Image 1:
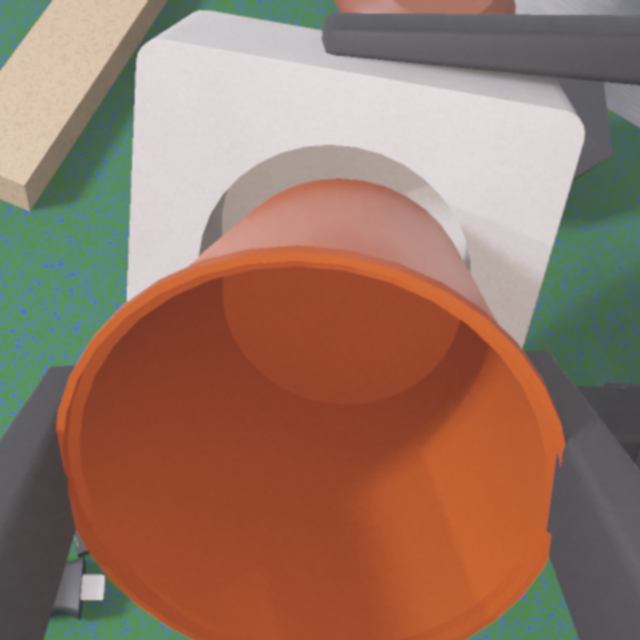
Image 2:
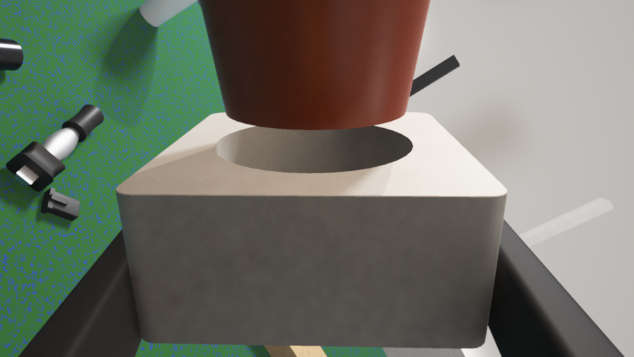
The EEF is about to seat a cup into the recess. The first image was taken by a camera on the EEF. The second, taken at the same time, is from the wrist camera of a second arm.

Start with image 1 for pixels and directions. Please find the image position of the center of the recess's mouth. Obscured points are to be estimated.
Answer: (332, 280)
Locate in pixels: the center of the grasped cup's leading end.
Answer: (341, 299)
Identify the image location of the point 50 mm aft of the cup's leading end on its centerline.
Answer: (312, 462)
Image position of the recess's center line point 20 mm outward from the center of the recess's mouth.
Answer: (322, 328)
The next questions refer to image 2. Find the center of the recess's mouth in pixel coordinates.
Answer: (313, 141)
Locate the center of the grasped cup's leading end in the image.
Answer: (315, 108)
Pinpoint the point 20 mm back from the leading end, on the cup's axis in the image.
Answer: (315, 25)
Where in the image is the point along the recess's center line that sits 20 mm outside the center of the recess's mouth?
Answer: (313, 64)
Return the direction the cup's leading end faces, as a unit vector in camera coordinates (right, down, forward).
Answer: [0.01, 0.94, 0.34]
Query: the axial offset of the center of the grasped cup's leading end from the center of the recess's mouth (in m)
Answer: 0.009 m
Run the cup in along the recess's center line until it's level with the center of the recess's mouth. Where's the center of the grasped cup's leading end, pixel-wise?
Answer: (316, 143)
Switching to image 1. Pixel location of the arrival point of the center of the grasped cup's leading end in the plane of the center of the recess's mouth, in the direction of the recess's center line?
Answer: (345, 279)
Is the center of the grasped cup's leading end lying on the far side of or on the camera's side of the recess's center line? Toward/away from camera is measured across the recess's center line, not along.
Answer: Camera's side
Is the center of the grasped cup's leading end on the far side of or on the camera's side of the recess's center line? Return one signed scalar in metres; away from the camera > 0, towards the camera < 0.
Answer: -0.001
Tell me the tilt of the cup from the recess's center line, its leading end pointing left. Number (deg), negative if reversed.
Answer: 0
